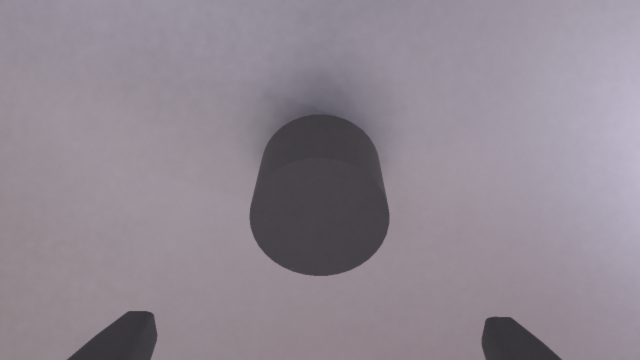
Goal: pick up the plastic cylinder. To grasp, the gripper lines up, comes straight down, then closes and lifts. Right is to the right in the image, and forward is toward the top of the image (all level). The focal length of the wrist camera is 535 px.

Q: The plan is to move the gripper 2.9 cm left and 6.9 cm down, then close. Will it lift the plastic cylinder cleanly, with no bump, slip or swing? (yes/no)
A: no

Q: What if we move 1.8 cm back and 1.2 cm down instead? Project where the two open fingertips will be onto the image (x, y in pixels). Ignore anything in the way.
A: (176, 341) and (463, 345)

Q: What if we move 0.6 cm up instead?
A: (148, 342) and (489, 348)

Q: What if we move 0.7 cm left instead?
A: (126, 324) and (453, 330)
